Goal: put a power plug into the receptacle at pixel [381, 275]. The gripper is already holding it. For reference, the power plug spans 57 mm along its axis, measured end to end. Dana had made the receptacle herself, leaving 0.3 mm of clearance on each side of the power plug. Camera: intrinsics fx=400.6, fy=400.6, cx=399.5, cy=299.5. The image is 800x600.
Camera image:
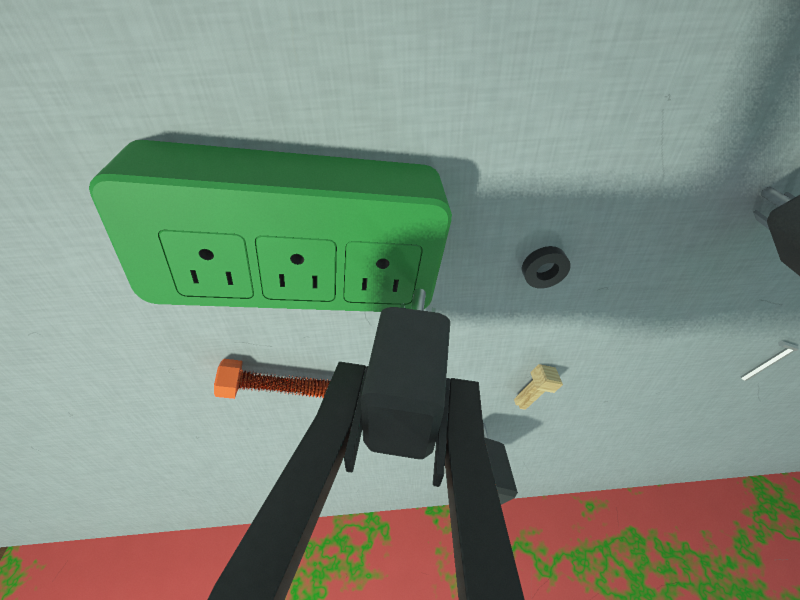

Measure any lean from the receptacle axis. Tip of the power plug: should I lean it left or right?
Left.
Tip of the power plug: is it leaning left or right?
Right.
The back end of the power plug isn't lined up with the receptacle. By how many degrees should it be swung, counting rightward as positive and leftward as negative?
+13°
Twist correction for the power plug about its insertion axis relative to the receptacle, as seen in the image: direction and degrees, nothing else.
clockwise 5°
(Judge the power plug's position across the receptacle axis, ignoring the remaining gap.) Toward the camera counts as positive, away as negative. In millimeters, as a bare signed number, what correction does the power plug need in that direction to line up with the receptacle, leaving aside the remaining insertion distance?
10.6
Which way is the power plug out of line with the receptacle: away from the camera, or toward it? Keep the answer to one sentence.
It is out of line away from the camera.
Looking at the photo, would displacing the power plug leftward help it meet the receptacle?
Yes
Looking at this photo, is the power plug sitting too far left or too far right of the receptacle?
It's sitting too far right.
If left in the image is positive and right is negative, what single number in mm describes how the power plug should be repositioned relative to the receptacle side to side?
+13.7 mm
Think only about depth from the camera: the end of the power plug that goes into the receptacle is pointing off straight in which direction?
Toward the camera
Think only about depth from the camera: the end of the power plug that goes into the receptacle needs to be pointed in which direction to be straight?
Away from the camera
